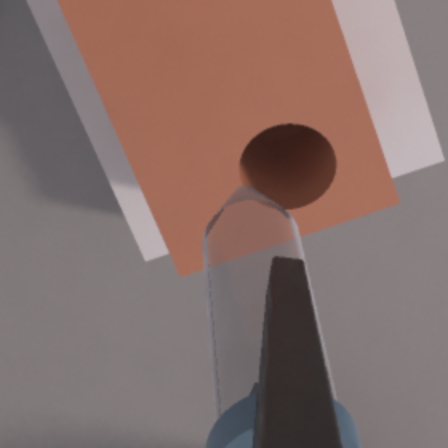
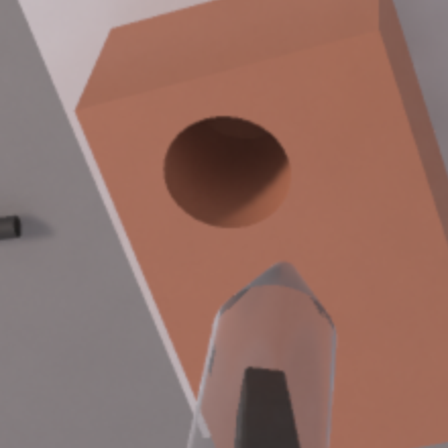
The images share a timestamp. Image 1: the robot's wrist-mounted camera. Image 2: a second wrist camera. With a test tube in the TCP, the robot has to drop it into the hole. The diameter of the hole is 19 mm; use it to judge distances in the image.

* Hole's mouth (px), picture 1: (287,167)
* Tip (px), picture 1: (244,195)
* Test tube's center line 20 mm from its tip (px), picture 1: (254,262)
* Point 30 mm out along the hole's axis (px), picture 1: (305,259)
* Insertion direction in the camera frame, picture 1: [-0.09, -0.35, 0.93]
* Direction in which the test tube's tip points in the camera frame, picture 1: [-0.11, -0.35, 0.93]
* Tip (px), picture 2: (283,273)
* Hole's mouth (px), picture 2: (227,173)
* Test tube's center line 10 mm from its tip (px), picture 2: (277,317)
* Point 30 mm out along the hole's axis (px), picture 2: (203,291)
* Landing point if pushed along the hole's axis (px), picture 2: (290,206)
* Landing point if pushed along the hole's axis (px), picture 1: (238,145)
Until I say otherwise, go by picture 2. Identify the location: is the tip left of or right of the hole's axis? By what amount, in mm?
10 mm right
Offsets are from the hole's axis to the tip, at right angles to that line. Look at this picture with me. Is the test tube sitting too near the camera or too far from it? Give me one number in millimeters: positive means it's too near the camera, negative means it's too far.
-4 mm
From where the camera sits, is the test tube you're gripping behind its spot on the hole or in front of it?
Behind
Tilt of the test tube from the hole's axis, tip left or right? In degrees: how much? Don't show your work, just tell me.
1.1° right
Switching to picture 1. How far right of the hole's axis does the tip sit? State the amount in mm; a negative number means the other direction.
-9
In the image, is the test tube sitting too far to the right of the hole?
No
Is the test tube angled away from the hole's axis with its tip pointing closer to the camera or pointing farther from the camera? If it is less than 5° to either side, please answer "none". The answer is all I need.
none
